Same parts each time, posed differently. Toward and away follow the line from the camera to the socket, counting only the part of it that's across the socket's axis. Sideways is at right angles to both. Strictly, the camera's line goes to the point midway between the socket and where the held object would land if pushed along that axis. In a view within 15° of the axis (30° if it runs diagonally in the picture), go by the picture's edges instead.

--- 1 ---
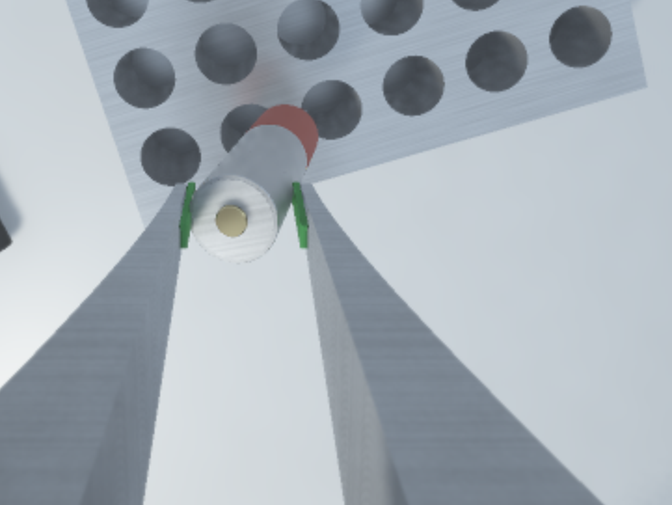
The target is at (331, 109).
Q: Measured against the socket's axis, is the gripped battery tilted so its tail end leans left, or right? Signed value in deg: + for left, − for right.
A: 13
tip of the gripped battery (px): (286, 135)

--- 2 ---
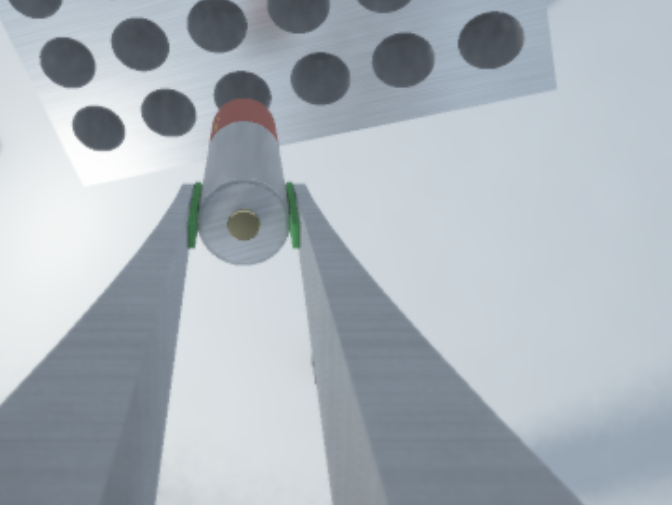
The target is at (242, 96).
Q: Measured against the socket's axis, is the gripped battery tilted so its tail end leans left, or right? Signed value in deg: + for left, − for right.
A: -3
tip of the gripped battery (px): (243, 128)

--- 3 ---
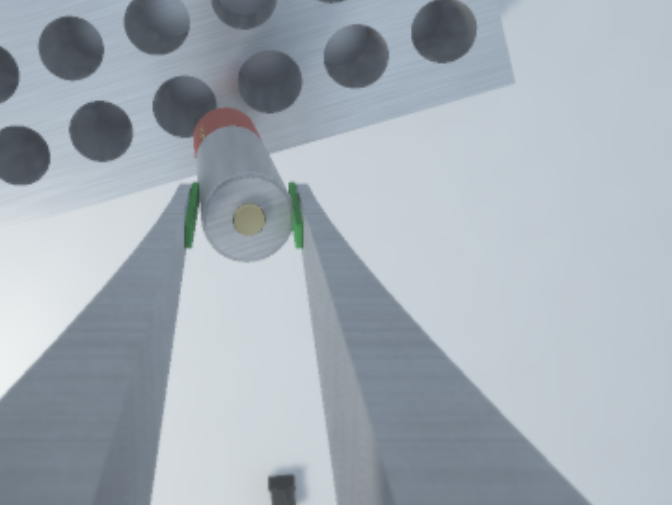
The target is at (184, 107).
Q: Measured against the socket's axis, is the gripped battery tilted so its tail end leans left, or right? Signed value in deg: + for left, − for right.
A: -5
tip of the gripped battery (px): (225, 138)

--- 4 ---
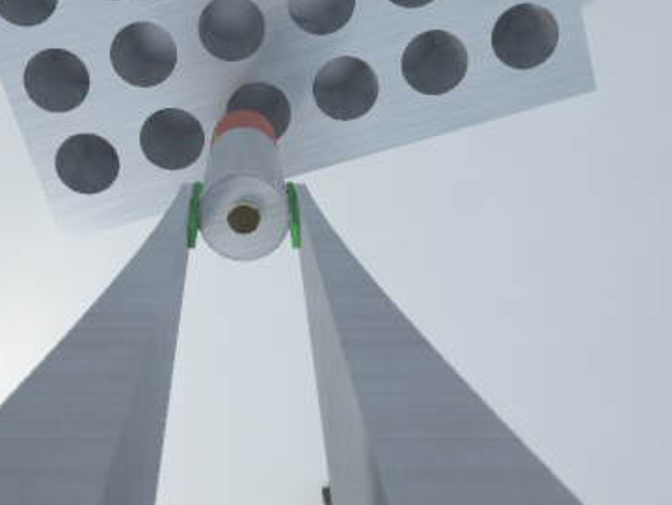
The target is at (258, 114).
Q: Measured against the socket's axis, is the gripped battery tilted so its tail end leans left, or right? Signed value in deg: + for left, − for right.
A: 0
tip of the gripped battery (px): (243, 140)

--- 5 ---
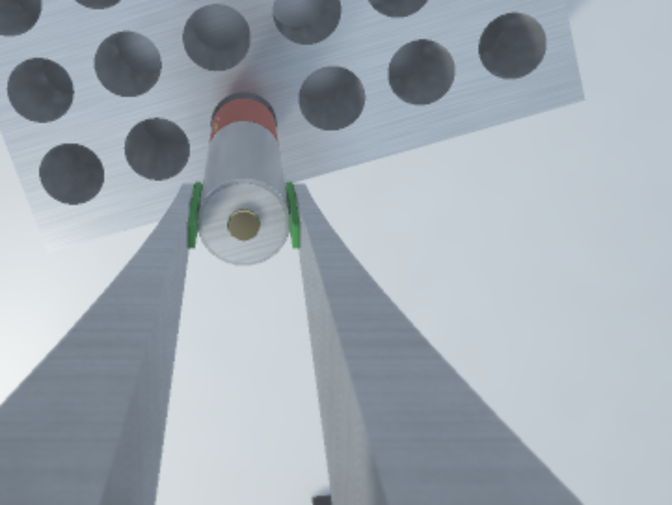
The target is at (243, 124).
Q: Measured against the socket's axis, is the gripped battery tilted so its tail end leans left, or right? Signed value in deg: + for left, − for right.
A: 0
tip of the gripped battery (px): (243, 128)

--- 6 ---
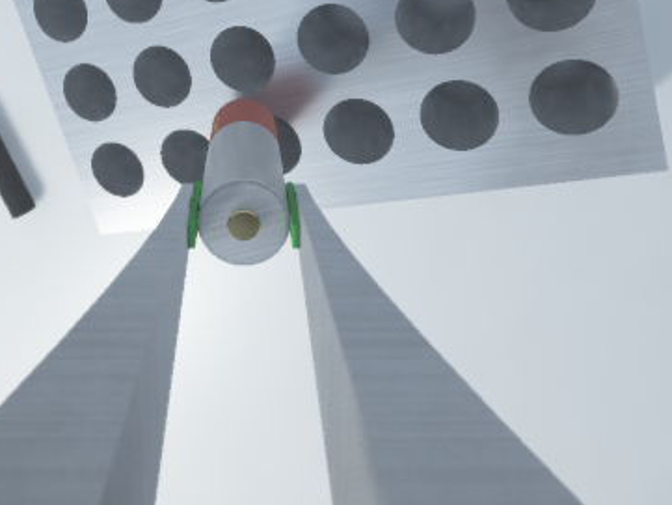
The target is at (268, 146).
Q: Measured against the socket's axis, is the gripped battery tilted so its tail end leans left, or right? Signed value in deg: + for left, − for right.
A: -19
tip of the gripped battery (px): (243, 128)

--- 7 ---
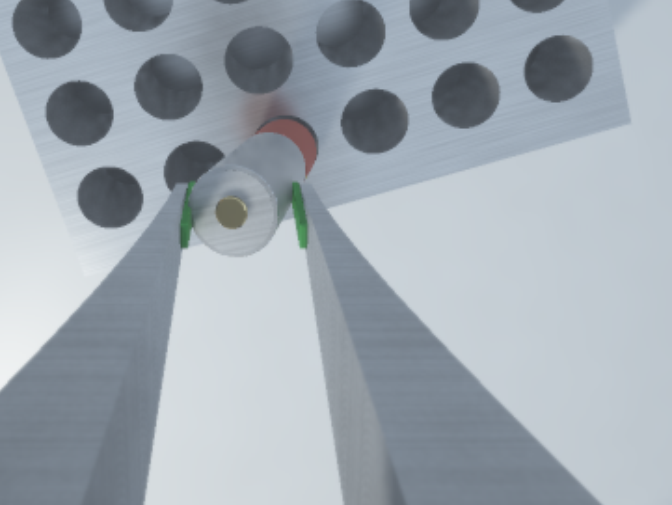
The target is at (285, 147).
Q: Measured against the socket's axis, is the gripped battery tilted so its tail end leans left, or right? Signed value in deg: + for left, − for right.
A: 11
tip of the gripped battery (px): (284, 150)

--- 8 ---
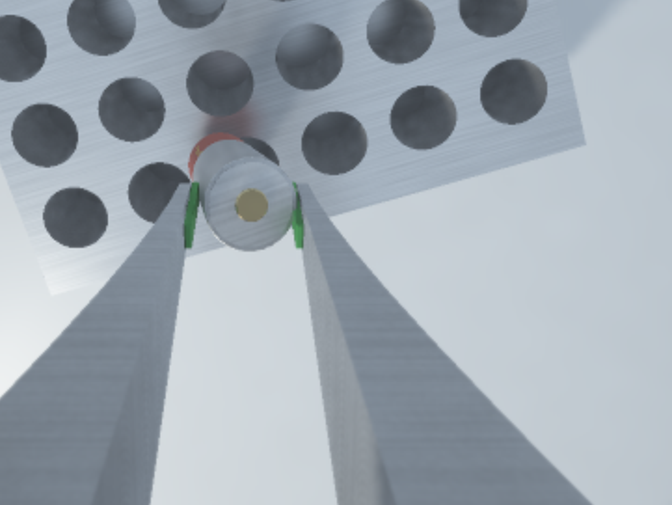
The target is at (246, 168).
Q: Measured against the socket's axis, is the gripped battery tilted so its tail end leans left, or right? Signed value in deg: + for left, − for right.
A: -7
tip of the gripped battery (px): (220, 164)
